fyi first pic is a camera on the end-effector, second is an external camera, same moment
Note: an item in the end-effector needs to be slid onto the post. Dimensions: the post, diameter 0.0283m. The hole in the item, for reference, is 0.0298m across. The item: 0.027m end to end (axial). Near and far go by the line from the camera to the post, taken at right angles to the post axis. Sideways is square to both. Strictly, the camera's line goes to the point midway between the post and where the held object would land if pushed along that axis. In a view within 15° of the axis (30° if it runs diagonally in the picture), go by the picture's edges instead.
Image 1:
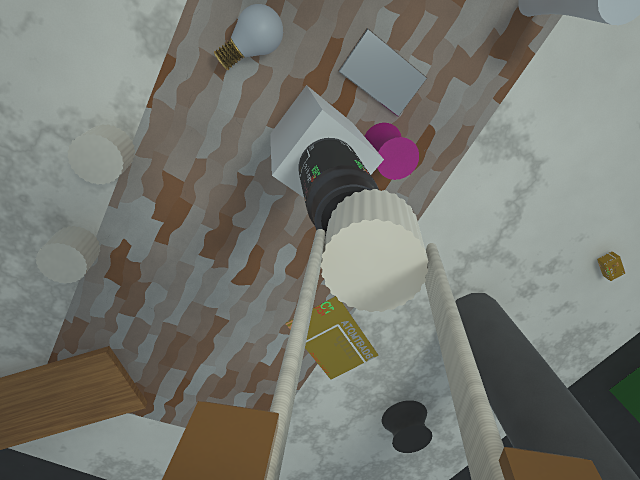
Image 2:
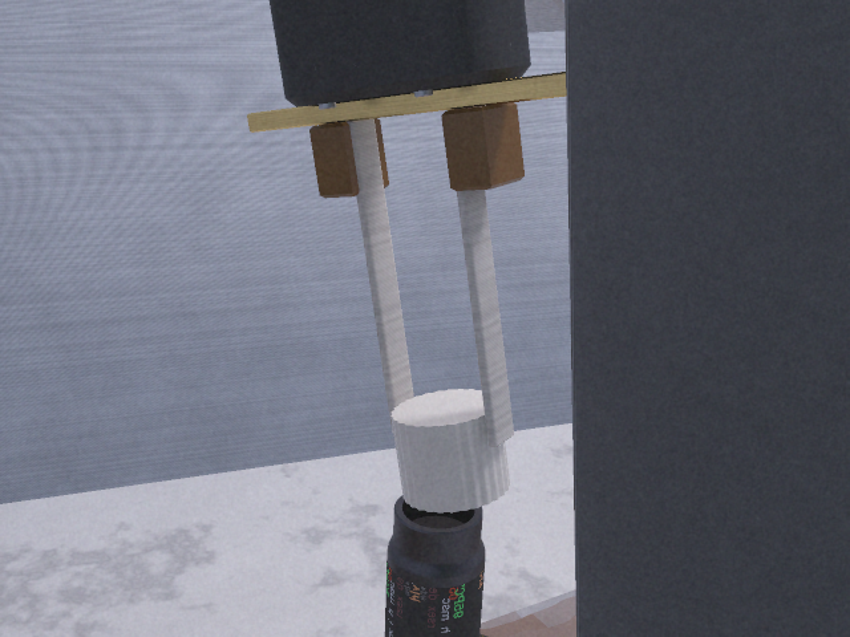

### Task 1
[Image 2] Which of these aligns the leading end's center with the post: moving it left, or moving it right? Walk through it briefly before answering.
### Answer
Leading end at (456, 489), post at (438, 508)
Gap along the axis ≈ 9.6 mm
Pushed straight on, it lands at (455, 515)
Its miss has a component of 16.8 px right
Scale that way ≈ 3.17 px/mm
Offset = 16.8 / 3.17 = 5.3 mm
=> Left
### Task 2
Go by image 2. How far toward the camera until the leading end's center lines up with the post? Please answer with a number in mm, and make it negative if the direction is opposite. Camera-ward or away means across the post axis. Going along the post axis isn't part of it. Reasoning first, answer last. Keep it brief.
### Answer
Image 2: leading end at (456, 489), post at (438, 508)
Image 1: leading end at (372, 231), post at (350, 219)
Let g be the gap along the axis, d the offset away from image 2's camera, and s the offset to the right in image 2
s ≈ 5.3 mm
In image 2 it looks 6.1 mm out along the axis: 0.85 g + 0.53 d - 0.01 s = 6.1
In image 1 it looks 7.4 mm out along the axis: 0.46 g - 0.88 d - 0.08 s = 7.4
Solving: g = 9.6 mm, d = -3.9 mm
=> -3.9
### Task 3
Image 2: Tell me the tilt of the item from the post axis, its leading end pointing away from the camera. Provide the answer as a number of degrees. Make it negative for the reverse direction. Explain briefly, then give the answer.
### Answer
If it were straight, the item would be seen about 59° from end-on
It's seen about 67° from end-on
Its rear end leans 67 - 59 = 8° away from the camera, so its leading end points toward the camera
=> -8
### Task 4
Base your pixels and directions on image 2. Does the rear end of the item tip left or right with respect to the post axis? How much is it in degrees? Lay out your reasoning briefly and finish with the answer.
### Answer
Leading end at (456, 489)
20 mm back along its center line: (448, 428)
If it were straight, that would be at (459, 431)
The difference has a component of 11.6 px left
At about 3.29 px/mm, that's 11.6 / 3.29 = 3.5 mm
Its rear end leans asin(3.5 / 20) = 10° that way, so its leading end points right
=> Left, 10°
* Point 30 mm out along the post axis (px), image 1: (367, 258)
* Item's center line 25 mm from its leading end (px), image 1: (373, 264)
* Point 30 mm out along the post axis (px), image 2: (442, 423)
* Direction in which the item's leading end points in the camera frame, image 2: [0.13, 0.96, 0.23]
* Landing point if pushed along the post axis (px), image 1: (366, 220)
